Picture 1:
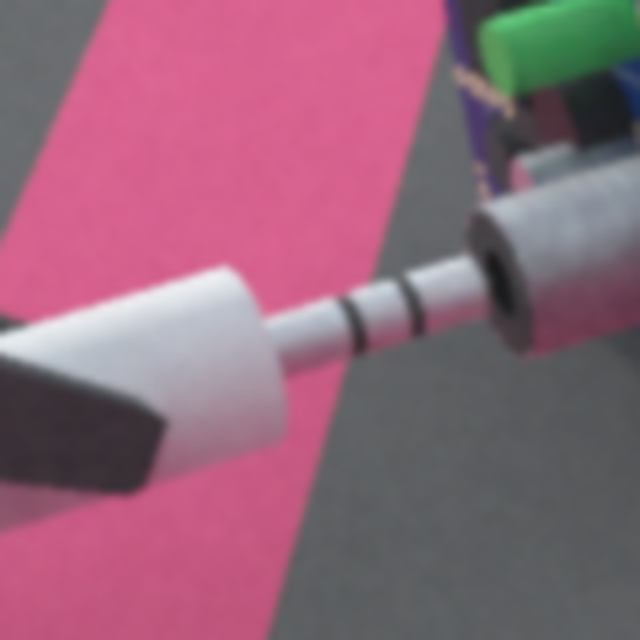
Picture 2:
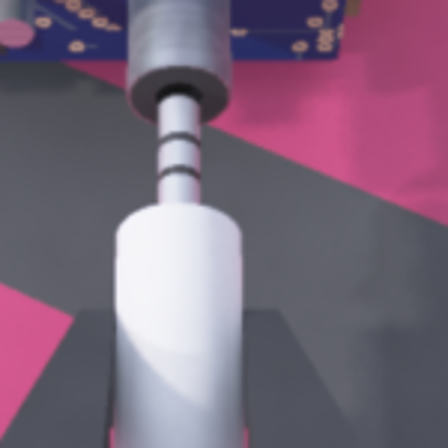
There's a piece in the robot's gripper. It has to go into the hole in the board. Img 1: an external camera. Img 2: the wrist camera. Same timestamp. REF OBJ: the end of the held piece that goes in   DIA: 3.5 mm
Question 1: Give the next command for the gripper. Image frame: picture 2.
It's lined up and straight, so slide it straight in.
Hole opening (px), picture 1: x=501, y=283
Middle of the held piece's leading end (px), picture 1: x=483, y=284
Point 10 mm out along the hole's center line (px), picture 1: x=336, y=335
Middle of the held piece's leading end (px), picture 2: x=179, y=104
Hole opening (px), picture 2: x=179, y=97
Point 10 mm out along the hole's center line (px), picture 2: x=179, y=190
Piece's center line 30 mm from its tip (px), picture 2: x=179, y=409
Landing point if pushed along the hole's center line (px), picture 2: x=179, y=95
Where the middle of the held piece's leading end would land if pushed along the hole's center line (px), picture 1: x=500, y=278
